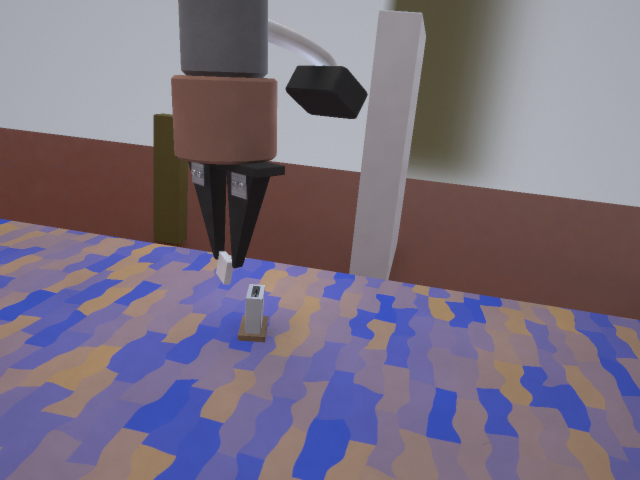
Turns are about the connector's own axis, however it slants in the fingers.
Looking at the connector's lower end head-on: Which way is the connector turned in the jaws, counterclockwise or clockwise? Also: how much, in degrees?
16° counterclockwise
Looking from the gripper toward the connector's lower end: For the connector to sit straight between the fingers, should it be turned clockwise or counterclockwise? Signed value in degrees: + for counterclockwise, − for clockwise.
16
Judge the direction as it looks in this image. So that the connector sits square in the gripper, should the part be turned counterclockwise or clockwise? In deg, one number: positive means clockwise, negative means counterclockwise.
-16
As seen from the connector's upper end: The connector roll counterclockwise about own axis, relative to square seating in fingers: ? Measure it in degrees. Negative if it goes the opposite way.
-16
